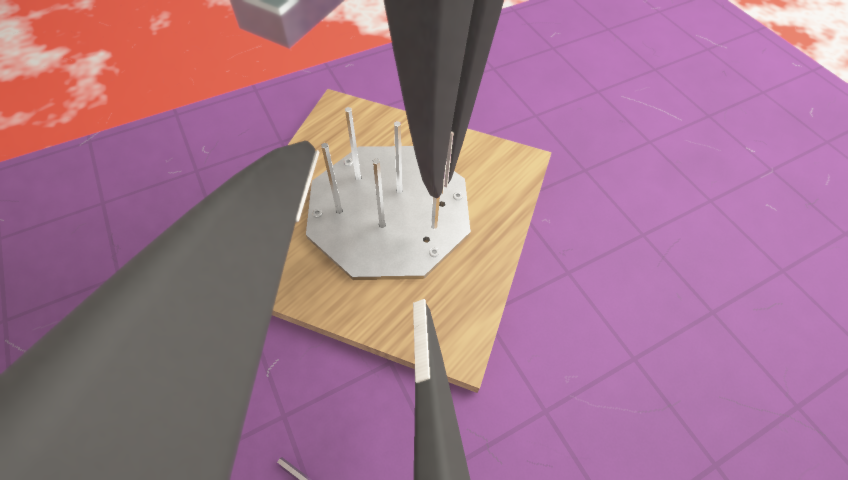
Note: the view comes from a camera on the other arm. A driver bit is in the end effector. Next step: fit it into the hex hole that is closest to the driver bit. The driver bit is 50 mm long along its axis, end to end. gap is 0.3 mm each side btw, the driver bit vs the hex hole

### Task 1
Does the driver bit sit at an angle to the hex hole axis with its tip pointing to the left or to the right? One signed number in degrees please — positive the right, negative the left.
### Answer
0

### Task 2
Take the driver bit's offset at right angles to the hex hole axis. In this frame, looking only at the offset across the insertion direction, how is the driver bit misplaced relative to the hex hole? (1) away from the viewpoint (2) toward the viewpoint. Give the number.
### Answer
2

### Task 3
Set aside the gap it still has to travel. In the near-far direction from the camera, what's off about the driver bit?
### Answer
It's too near the camera.

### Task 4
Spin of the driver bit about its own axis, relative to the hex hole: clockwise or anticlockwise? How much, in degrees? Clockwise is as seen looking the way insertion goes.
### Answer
Can't tell exactly from this view: probably between 33° clockwise and 8° anticlockwise. I'd look again from closer, or from another side.

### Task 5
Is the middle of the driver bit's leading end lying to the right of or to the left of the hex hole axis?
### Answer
Right

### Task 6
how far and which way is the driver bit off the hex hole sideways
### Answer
3.1 mm right

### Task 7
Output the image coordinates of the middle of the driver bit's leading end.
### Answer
(434, 226)

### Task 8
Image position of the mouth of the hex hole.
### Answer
(426, 239)

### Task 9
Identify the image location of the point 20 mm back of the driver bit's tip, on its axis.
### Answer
(436, 200)

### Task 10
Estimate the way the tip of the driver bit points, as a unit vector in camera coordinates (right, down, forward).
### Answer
[-0.02, 0.52, 0.85]

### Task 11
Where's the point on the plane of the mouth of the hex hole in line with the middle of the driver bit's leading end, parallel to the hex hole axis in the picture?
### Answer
(432, 241)

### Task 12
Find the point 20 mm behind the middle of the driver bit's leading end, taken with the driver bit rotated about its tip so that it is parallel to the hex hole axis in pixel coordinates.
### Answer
(436, 200)
